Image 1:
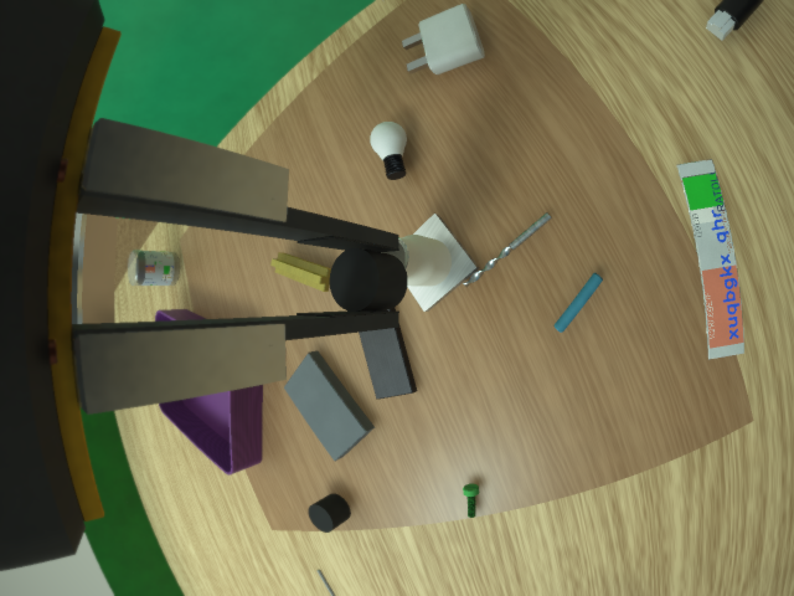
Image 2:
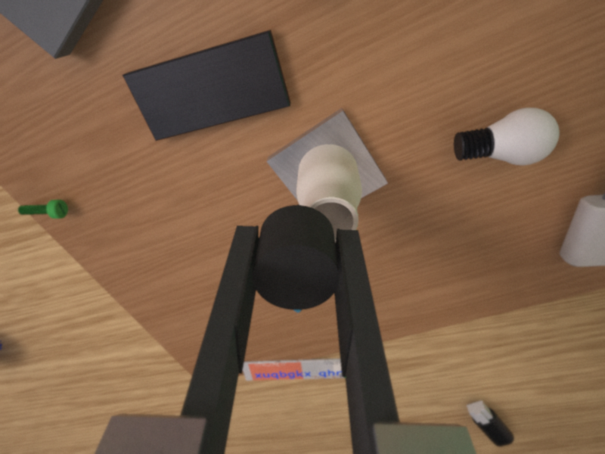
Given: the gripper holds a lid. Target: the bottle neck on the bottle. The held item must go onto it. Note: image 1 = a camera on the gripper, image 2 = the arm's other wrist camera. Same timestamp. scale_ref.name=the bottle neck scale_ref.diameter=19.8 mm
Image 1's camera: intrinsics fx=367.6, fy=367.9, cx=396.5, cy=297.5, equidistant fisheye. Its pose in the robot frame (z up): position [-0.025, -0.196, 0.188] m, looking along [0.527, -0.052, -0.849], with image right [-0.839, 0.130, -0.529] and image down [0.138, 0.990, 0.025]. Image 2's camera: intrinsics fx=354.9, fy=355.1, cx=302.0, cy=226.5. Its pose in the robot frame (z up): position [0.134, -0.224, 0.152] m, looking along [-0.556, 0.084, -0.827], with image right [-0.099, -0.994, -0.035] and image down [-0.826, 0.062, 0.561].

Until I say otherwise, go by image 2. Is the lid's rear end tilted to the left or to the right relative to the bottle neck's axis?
right
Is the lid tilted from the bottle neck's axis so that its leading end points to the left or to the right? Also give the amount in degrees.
2° left
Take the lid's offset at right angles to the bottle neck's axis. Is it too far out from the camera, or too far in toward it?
Too far out from the camera, 0.9 mm.
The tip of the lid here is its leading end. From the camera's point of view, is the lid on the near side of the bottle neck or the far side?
The far side.
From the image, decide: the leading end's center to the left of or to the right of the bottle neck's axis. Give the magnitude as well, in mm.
11.6 mm left
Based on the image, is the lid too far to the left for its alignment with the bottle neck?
Yes
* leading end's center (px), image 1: (383,281)
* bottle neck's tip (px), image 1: (390,257)
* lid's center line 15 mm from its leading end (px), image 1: (363,280)
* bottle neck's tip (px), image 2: (330,222)
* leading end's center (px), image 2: (297,236)
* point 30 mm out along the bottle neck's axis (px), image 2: (333,279)
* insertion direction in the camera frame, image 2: [0.03, -0.56, 0.83]
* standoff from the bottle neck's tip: 7.8 mm
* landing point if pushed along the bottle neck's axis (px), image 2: (298,223)
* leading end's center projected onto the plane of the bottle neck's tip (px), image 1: (393,282)
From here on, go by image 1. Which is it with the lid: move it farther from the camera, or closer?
Move it farther from the camera, 2.6 mm.
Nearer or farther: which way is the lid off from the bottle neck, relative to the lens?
Nearer
